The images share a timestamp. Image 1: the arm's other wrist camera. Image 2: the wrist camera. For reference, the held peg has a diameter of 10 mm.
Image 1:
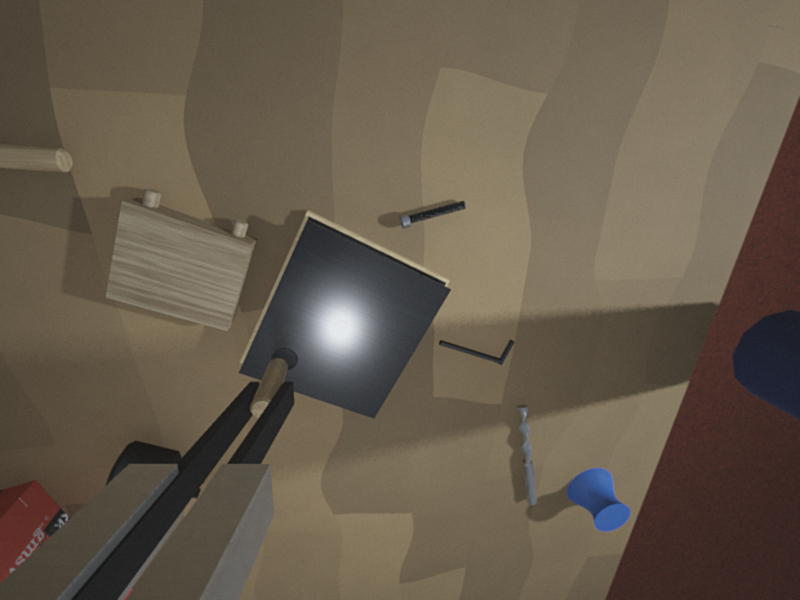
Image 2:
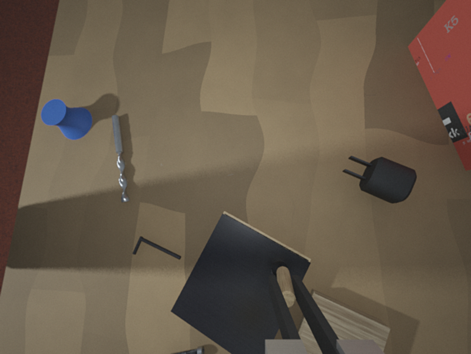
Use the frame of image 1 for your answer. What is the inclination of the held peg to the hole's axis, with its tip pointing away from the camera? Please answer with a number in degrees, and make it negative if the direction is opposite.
7

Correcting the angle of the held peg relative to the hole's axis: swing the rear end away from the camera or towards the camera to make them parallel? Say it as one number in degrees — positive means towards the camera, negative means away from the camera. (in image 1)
-7

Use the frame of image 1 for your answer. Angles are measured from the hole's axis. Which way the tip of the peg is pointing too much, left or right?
It points too much to the right.

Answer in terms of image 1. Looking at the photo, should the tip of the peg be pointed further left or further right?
It should be pointed further left.
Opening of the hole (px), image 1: (284, 359)
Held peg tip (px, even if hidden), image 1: (278, 366)
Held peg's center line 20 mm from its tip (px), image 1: (271, 383)
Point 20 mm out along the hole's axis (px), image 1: (279, 380)
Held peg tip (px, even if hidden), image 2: (282, 272)
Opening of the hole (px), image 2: (279, 270)
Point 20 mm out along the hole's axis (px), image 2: (280, 276)
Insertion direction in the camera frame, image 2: [0.14, 0.17, 0.98]
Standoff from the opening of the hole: 6.8 mm
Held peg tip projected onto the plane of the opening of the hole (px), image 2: (282, 270)
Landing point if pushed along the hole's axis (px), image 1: (280, 359)
